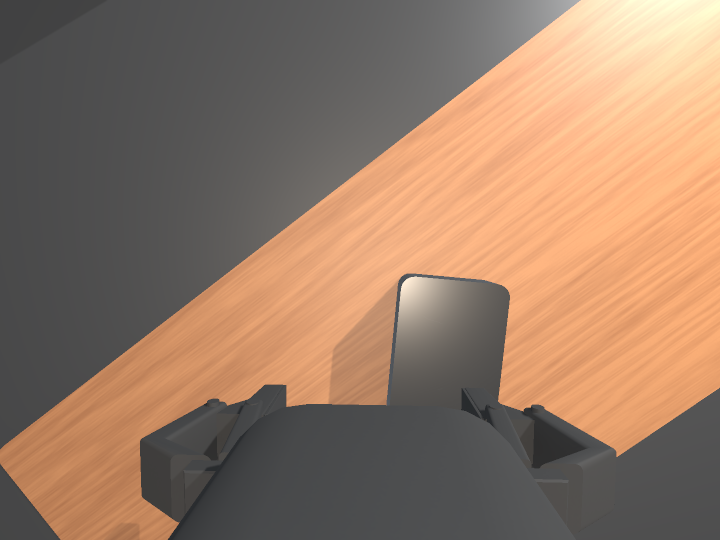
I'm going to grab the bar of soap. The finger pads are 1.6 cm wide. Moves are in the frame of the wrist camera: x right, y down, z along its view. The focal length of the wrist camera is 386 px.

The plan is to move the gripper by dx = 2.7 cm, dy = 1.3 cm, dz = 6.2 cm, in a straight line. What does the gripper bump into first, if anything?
The bar of soap
